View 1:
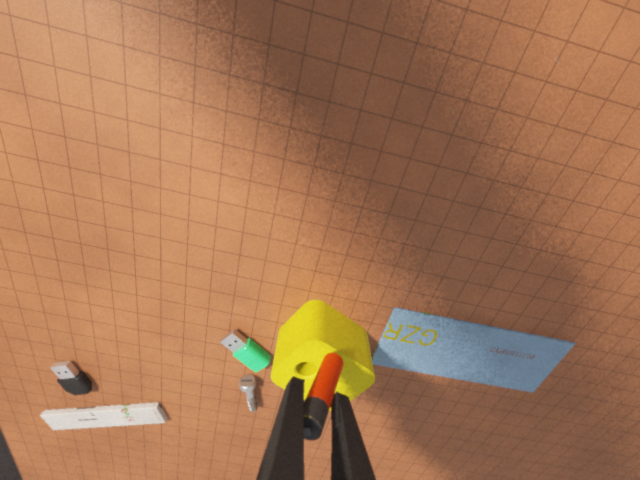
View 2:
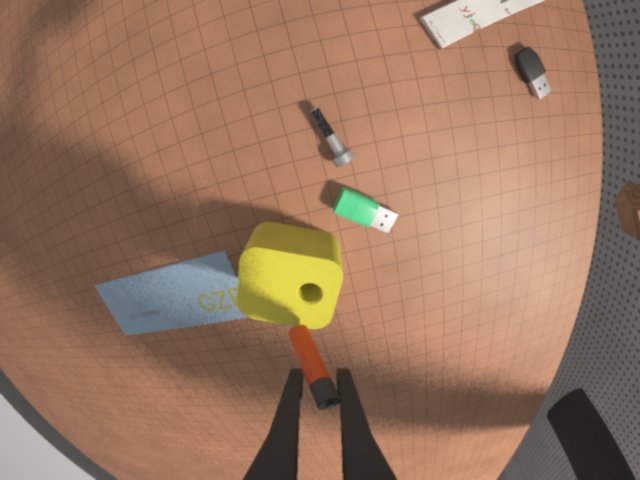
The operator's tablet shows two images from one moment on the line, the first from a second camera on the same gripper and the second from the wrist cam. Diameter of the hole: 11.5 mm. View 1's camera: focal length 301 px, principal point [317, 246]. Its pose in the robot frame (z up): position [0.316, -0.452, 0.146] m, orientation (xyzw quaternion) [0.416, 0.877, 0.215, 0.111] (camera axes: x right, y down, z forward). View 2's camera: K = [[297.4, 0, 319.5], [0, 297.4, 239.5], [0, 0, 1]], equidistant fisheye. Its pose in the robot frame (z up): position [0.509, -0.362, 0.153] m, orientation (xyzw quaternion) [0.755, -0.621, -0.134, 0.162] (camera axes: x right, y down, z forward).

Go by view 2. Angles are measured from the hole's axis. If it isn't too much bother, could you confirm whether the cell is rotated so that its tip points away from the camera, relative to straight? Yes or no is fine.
No
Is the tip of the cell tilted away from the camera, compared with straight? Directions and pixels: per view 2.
No
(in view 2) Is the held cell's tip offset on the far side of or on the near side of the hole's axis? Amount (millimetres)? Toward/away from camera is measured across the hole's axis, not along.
Far side, 19.6 mm
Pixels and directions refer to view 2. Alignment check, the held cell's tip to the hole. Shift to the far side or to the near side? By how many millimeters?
Near side, 19.6 mm
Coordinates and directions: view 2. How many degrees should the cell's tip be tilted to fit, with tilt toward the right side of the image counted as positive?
21°
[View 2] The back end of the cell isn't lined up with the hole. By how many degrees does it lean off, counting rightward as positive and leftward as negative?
+21°
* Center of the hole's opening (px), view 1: [306, 370]
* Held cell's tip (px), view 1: [333, 361]
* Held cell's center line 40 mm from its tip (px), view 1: [311, 420]
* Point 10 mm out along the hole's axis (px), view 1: [305, 386]
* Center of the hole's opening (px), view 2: [309, 293]
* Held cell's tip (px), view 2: [298, 331]
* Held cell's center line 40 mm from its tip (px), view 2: [326, 396]
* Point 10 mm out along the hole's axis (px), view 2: [309, 306]
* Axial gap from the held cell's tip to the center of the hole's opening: 6.2 mm
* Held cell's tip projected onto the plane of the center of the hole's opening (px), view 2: [298, 323]
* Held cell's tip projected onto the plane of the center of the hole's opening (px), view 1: [333, 352]
